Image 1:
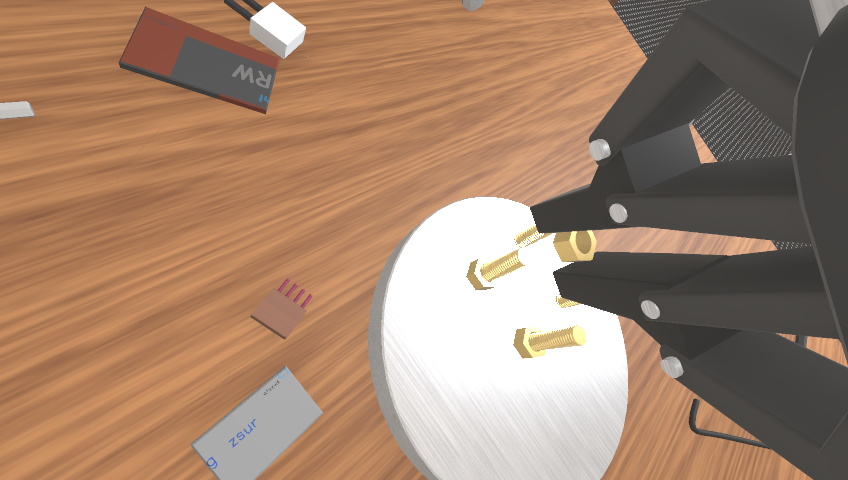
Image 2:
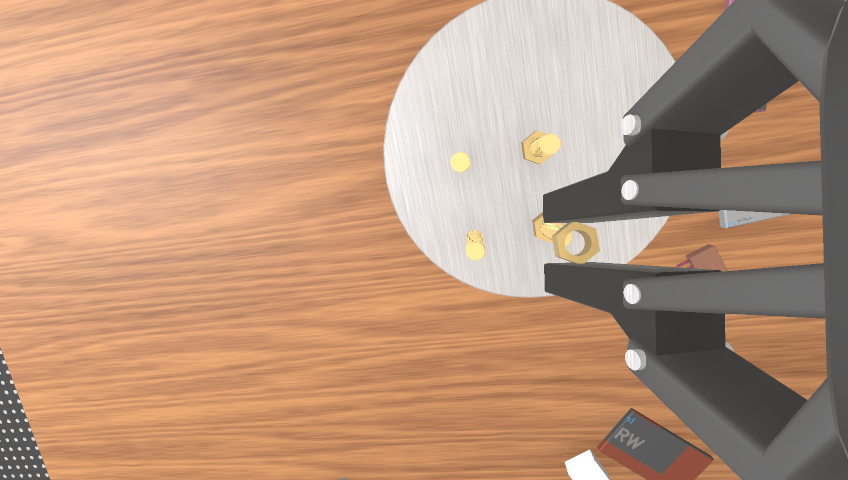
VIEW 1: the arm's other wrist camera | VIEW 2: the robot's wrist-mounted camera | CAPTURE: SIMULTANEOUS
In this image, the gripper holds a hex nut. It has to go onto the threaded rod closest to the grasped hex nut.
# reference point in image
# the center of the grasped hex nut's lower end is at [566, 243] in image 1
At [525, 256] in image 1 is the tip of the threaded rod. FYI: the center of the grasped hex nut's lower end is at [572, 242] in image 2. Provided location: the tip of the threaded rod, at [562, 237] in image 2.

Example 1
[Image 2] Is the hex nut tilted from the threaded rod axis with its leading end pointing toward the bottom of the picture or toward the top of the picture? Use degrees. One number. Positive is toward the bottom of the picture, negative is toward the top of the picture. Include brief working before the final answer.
Leading end at [572, 242]
10 mm back along its center line: [581, 242]
If it were straight, that would be at [580, 249]
The difference has a component of 6.3 px toward the top of the picture
At about 3.05 px/mm, that's 6.3 / 3.05 = 2.1 mm
Its back end leans asin(2.1 / 10) = 12° that way, so its leading end points toward the bottom of the picture
Answer: 12

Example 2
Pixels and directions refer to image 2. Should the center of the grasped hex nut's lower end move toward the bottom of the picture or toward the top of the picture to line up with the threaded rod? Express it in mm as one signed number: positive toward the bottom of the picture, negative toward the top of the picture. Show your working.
Leading end at [572, 242], threaded rod at [562, 237]
Gap along the axis ≈ 18.3 mm
Pushed straight on, it lands at [559, 233]
Its miss has a component of 4.0 px toward the top of the picture
Scale that way ≈ 2.48 px/mm
Offset = 4.0 / 2.48 = 1.6 mm
Answer: 1.6
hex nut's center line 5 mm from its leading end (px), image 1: [578, 241]
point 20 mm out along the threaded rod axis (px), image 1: [565, 239]
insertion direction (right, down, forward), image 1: [-0.46, 0.33, 0.82]
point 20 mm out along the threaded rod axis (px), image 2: [577, 248]
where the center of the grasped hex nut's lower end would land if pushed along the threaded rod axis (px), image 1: [529, 259]

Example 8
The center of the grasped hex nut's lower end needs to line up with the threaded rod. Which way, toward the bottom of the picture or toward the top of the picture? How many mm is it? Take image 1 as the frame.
up, 1.5 mm

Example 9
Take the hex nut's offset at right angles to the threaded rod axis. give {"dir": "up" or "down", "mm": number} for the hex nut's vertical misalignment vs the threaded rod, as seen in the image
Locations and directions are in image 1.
{"dir": "down", "mm": 1.5}
